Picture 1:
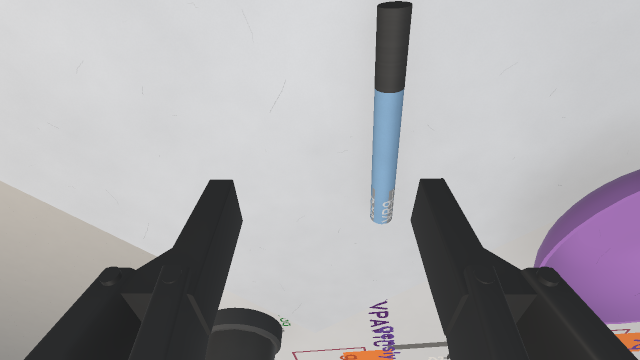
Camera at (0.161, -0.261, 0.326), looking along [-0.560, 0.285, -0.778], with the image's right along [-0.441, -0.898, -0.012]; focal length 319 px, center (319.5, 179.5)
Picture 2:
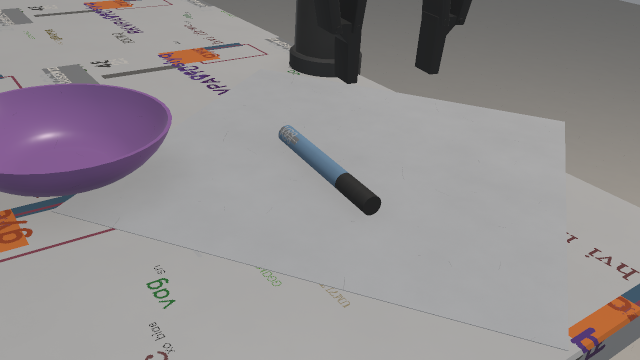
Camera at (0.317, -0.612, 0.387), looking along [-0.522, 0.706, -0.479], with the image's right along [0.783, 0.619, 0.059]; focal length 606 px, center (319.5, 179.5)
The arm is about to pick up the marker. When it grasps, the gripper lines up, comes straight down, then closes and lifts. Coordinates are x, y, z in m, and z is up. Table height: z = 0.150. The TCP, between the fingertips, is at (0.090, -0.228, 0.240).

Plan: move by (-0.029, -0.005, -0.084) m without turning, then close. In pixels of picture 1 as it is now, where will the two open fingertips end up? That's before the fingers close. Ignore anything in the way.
(300, 137) and (404, 136)

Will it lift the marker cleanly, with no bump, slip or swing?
Yes.

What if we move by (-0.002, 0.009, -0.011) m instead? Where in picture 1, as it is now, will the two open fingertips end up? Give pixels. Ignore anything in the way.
(227, 193) and (387, 192)

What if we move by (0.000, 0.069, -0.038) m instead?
(143, 194) and (266, 193)

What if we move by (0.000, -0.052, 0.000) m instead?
(372, 150) and (576, 148)

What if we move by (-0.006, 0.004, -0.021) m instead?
(248, 181) and (398, 180)

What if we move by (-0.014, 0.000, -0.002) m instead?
(259, 220) and (423, 220)

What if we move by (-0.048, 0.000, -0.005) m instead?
(301, 264) and (441, 264)

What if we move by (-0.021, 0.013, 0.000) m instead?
(242, 246) and (397, 246)

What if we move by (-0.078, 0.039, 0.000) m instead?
(263, 321) and (383, 321)
